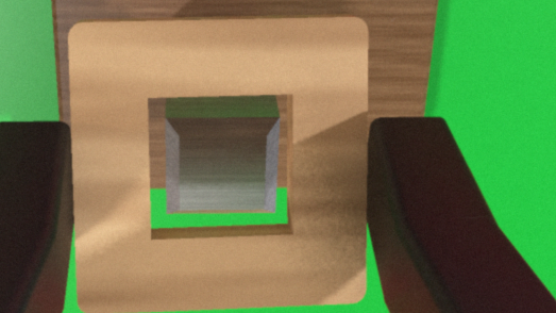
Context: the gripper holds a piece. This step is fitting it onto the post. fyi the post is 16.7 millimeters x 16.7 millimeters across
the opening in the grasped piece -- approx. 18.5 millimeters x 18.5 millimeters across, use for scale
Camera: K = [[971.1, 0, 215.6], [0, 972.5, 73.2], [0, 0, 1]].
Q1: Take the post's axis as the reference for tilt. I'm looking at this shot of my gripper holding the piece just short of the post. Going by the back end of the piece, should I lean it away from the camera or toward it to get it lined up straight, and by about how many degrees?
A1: Away from the camera, 18°
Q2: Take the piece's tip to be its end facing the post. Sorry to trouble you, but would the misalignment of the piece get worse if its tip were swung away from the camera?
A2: Yes
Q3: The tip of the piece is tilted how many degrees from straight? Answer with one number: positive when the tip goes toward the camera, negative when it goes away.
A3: -18°
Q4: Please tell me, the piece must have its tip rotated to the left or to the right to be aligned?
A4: To the right.
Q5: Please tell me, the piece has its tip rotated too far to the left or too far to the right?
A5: Too far to the left.
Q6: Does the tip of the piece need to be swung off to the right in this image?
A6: Yes.
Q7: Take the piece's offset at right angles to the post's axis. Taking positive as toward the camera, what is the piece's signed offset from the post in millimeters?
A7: +8.8 mm
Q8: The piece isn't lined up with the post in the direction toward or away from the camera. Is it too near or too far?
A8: Too near
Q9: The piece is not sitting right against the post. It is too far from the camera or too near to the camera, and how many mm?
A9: Too near to the camera, by 8.8 mm.
